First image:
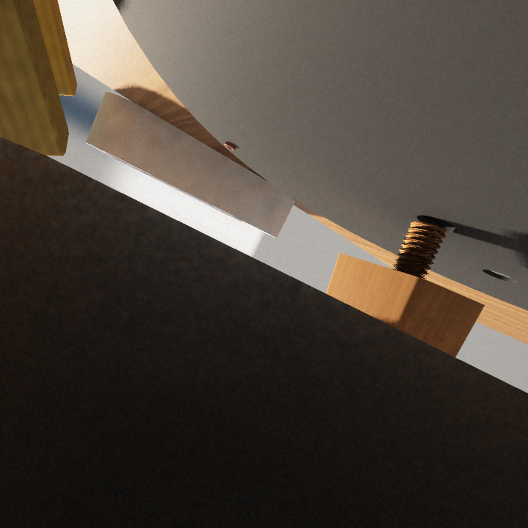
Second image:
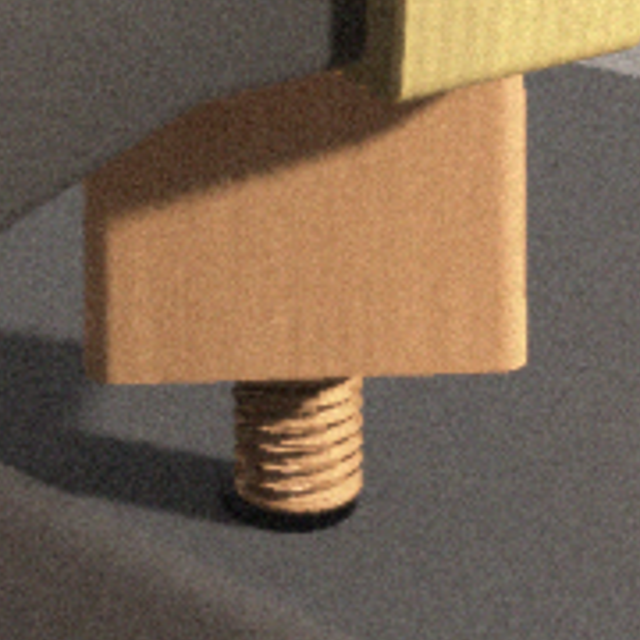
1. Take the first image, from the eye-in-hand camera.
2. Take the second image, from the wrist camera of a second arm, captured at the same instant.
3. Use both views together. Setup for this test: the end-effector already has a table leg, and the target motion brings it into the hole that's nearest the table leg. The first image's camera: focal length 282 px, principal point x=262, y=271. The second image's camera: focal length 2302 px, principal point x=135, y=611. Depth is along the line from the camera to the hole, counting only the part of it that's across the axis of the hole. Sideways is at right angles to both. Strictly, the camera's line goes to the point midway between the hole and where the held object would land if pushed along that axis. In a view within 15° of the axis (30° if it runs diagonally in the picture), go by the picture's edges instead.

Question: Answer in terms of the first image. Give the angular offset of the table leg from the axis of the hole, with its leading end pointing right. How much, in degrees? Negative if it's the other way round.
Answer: -5
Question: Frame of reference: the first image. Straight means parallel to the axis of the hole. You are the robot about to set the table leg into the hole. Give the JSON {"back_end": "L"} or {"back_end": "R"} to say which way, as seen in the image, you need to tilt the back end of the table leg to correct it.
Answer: {"back_end": "L"}
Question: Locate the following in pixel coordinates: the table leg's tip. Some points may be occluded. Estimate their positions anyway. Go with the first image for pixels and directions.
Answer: x=428, y=227
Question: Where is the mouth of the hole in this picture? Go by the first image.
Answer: x=436, y=223
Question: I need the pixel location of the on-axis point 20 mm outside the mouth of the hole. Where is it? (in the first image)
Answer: x=401, y=285
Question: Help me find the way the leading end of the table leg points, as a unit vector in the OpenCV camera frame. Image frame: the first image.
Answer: [0.35, -0.93, -0.11]
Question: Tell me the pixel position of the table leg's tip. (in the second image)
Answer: x=297, y=486
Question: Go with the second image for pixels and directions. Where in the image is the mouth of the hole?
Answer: x=287, y=497
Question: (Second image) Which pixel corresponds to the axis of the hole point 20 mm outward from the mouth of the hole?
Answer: x=299, y=262
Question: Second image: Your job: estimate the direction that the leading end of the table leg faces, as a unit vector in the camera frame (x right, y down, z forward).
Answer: [0.04, 0.88, 0.48]
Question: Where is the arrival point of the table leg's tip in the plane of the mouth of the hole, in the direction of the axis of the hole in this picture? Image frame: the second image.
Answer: x=296, y=505
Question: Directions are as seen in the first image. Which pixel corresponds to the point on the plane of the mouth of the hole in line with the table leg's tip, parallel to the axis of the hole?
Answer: x=431, y=221
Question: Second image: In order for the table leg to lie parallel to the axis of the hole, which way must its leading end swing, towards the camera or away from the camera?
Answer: Away
